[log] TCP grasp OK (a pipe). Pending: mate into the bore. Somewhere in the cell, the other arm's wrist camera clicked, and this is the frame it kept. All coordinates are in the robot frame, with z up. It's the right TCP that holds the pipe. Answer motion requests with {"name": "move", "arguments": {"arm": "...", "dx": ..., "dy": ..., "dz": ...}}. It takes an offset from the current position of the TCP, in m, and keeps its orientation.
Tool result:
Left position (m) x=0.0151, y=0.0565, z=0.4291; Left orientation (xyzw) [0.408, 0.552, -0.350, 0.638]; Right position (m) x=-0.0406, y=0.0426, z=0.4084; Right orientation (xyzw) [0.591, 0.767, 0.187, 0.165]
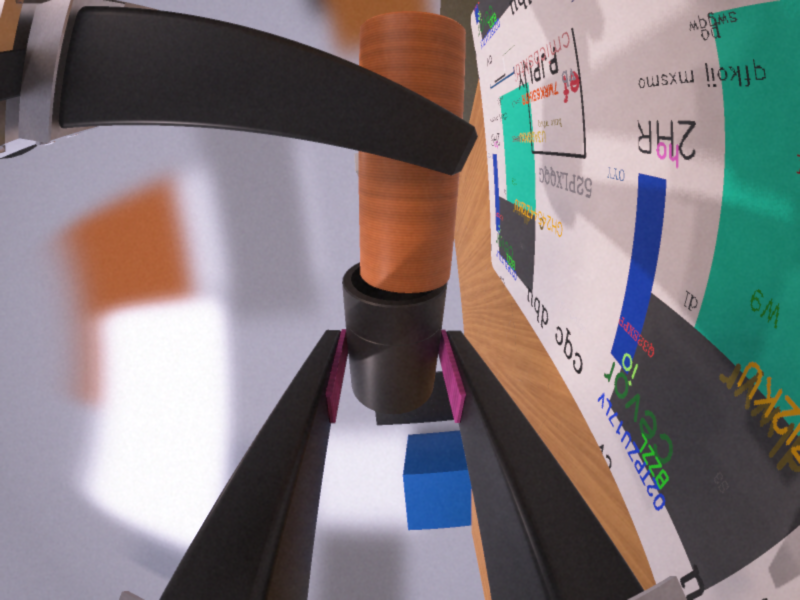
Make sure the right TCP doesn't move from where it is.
{"name": "move", "arguments": {"arm": "right", "dx": 0.0000, "dy": 0.0000, "dz": 0.0000}}
